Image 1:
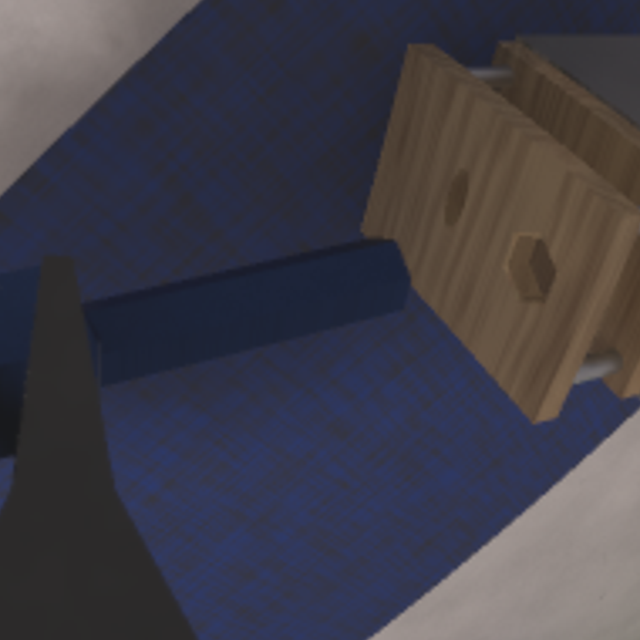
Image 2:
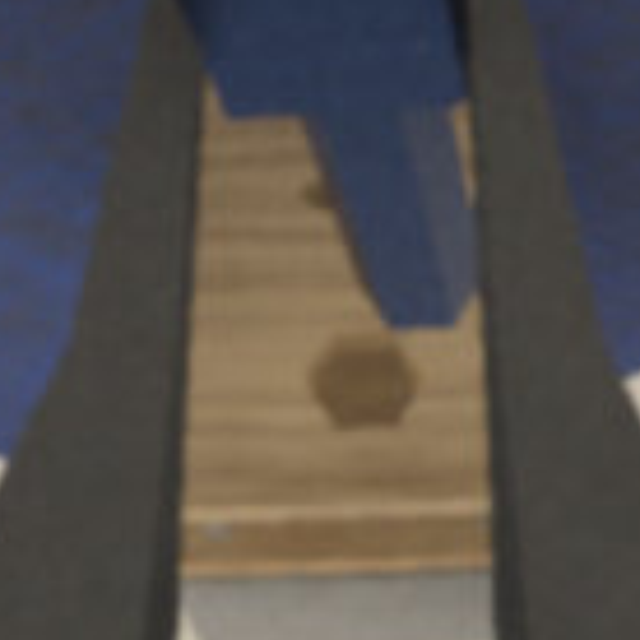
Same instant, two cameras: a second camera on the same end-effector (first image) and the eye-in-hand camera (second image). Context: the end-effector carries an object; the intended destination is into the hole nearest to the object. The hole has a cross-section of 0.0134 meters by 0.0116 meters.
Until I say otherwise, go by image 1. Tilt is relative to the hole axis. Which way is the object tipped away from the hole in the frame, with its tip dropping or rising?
rising

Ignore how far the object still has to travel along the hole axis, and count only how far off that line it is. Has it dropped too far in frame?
No

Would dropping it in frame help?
Yes

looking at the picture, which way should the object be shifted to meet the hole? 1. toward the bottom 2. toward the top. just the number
1

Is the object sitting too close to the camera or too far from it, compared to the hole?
Too close

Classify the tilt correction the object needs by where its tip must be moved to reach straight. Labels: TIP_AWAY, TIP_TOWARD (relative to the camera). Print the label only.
TIP_AWAY

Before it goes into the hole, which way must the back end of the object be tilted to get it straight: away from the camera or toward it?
The back end must be tilted 4° toward the camera.

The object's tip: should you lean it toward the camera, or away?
away
